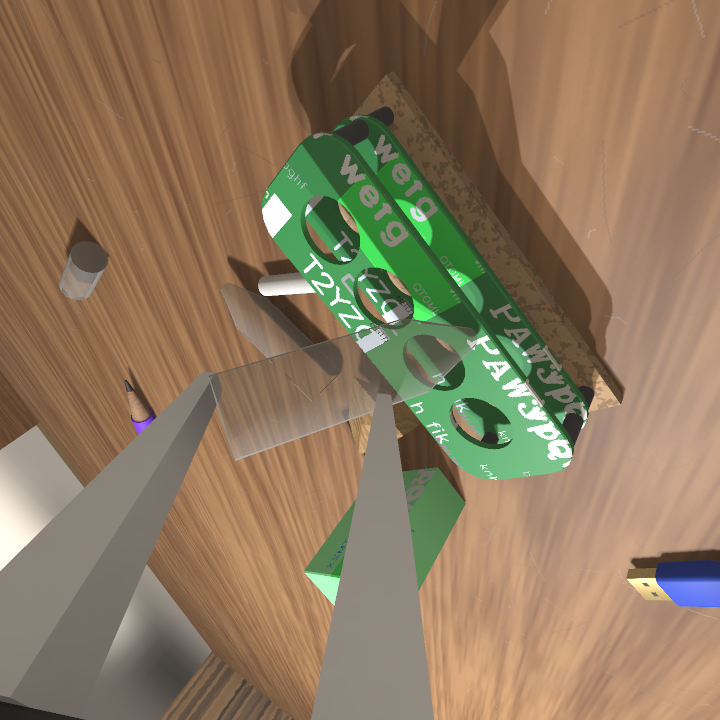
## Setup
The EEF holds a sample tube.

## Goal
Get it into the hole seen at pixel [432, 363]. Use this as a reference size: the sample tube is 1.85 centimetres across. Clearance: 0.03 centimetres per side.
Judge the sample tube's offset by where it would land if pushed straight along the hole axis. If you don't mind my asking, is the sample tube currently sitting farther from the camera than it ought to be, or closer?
closer
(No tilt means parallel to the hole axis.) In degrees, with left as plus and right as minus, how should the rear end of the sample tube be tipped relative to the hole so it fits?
-30°
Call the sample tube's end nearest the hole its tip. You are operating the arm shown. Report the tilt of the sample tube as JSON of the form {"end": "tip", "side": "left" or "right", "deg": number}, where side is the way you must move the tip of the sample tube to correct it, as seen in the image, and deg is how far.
{"end": "tip", "side": "left", "deg": 30}
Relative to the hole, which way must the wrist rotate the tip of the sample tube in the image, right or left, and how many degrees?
Left, 30 degrees
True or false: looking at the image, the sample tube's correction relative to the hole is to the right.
False
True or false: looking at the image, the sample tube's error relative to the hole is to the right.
True
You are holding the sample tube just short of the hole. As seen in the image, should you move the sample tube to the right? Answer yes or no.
No
